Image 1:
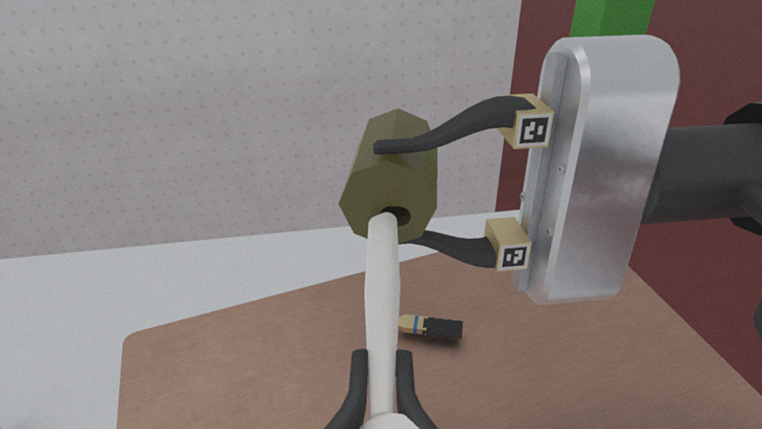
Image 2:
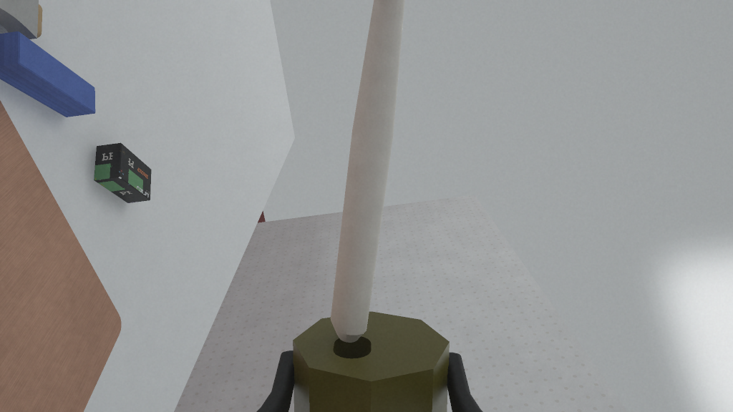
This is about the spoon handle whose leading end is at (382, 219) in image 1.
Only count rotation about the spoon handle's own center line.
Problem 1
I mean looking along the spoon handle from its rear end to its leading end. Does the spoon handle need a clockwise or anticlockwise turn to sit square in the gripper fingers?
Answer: Clockwise
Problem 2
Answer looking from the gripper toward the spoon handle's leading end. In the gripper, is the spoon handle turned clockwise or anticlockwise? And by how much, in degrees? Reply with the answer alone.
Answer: Anticlockwise, 24 degrees
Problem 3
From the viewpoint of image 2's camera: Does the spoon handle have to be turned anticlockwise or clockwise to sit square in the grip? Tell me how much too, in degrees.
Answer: Clockwise, 24 degrees
